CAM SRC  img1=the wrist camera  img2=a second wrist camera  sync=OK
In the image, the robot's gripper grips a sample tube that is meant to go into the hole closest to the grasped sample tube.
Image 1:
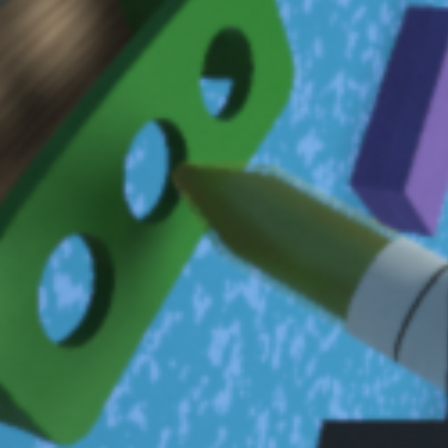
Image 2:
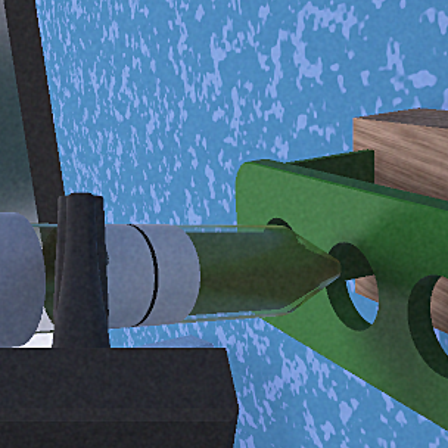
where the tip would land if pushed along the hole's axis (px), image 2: [340, 267]
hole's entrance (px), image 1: [158, 171]

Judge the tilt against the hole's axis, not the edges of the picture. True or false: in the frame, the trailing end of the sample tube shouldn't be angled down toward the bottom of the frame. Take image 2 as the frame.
False

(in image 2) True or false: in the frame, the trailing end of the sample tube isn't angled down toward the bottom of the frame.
True
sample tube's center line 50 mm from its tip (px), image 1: [385, 290]

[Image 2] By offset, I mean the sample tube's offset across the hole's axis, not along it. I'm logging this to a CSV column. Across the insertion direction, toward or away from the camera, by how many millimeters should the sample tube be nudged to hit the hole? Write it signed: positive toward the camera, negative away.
2.0

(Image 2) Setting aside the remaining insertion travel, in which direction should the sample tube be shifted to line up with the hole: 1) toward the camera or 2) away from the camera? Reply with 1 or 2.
1
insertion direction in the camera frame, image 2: [0.95, -0.18, 0.25]
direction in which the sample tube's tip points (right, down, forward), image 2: [0.85, -0.02, 0.52]

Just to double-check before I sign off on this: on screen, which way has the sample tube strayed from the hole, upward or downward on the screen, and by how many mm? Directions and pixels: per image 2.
Upward, 4.9 mm

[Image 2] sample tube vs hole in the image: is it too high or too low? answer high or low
high
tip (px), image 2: [332, 268]
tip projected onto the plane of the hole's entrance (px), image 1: [173, 172]

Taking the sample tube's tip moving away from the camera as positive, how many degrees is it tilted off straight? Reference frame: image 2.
18°

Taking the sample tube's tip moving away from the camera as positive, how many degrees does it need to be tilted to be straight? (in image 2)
-18°
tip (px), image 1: [182, 173]
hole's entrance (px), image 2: [350, 286]
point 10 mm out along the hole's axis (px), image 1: [199, 176]
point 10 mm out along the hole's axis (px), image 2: [312, 294]

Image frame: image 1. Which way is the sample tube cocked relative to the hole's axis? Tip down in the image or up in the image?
up

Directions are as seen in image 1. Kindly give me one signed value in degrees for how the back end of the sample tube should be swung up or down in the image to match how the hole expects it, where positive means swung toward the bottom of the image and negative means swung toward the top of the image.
-19°
